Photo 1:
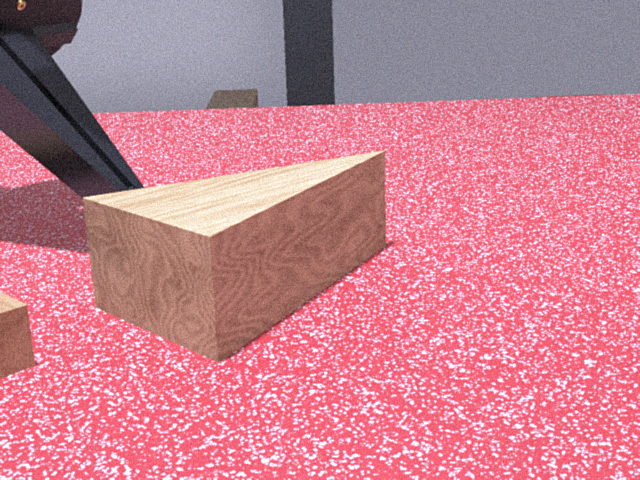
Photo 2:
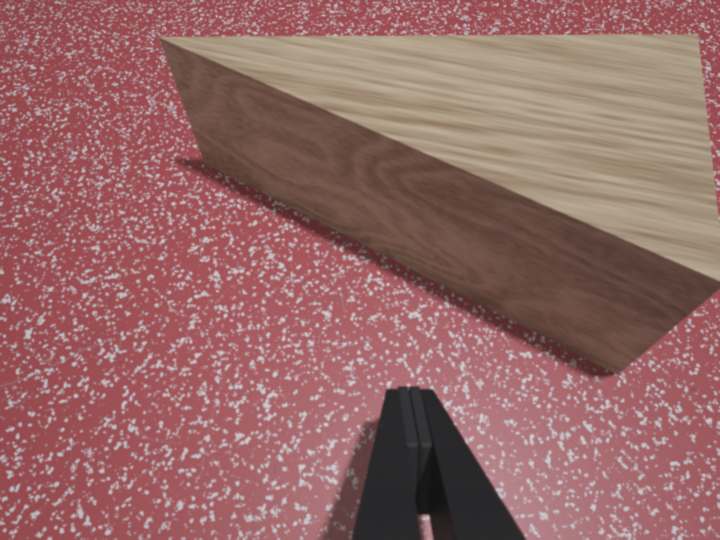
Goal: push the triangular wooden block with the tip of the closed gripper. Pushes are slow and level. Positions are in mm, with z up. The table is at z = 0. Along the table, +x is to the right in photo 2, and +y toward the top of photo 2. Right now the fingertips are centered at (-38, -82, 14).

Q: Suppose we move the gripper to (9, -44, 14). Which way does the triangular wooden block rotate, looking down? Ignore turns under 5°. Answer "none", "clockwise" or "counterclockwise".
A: counterclockwise

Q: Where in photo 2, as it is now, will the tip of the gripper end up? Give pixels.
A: (591, 263)

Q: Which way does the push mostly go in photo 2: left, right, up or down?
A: right

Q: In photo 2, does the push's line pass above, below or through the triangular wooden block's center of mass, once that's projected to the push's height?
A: Below it
